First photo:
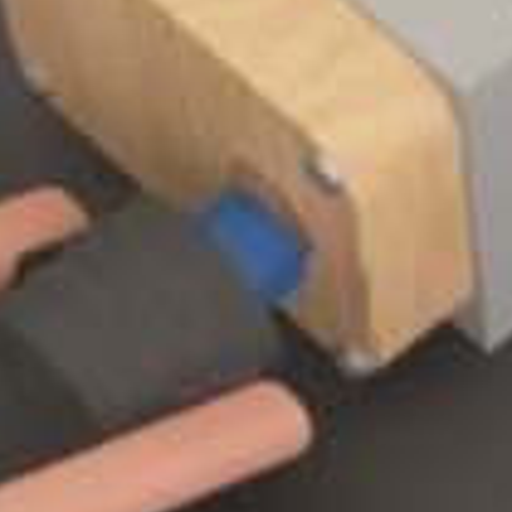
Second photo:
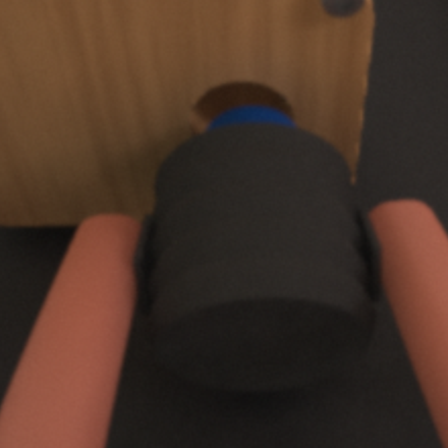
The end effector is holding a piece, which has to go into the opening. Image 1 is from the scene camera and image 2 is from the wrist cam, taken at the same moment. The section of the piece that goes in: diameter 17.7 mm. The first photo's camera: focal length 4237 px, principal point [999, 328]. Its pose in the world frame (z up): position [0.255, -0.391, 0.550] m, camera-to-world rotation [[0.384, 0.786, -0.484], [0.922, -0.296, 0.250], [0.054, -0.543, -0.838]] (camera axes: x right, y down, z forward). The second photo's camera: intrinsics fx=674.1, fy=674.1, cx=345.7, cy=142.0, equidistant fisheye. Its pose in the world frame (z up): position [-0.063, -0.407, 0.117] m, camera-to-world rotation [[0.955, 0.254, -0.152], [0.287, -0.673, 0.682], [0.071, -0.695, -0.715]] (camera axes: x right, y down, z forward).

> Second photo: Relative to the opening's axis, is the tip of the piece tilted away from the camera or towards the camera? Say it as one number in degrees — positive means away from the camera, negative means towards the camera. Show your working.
Tip at [251, 139]
30 mm back along its center line: [258, 284]
If it were straight, that would be at [258, 282]
The difference has a component of 1.7 px away from the camera
At about 3.51 px/mm, that's 1.7 / 3.51 = 0.5 mm
Its back end leans asin(0.5 / 30) = 1° that way, so its tip points towards the camera
Answer: -1
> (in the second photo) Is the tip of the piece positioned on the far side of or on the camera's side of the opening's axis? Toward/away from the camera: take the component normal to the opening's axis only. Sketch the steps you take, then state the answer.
The second photo: tip at [251, 139], opening at [241, 121]
The first photo: tip at [269, 233], opening at [268, 208]
Let g be the gap along the axis, d the offset away from the second photo's camera, and s the offset to the right in the second photo
s ≈ 1.7 mm
In the second photo it looks 3.3 mm out along the axis: 0.7 g + 0.72 d - 0.01 s = 3.3
In the first photo it looks 2.1 mm out along the axis: 0.95 g + 0.28 d - 0.16 s = 2.1
Solving: g = 1.6 mm, d = 3.1 mm
Answer: Far side
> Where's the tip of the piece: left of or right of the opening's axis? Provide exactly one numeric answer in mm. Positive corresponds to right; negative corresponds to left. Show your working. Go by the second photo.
Tip at [251, 139], opening at [241, 121]
Gap along the axis ≈ 1.7 mm
Pushed straight in, it lands at [251, 133]
Its miss has a component of 9.7 px right
Scale that way ≈ 5.58 px/mm
Offset = 9.7 / 5.58 = 1.7 mm
Answer: 1.7
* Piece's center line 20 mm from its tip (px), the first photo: [164, 313]
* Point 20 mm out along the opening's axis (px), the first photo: [163, 287]
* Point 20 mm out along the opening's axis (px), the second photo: [243, 210]
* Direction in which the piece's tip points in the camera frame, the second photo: [-0.13, -0.73, 0.67]
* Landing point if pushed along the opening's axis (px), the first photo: [278, 226]
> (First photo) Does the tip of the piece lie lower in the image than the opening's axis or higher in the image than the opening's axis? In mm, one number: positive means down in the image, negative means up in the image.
3.0
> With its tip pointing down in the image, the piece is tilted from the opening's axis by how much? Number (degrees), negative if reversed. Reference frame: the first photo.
0
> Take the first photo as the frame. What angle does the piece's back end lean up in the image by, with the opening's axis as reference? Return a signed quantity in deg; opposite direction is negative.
0
